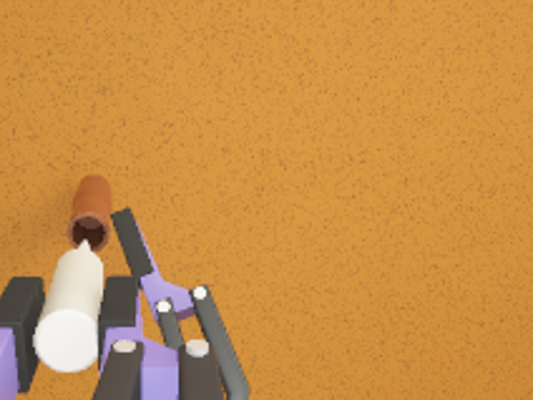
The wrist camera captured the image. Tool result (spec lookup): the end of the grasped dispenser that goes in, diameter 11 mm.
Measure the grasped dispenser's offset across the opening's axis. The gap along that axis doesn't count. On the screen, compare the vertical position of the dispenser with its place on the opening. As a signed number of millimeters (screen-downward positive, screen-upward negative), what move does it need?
-3.8 mm
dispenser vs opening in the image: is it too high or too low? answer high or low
low
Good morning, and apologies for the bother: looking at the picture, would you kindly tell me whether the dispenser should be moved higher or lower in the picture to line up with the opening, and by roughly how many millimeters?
Higher, by 3.8 mm
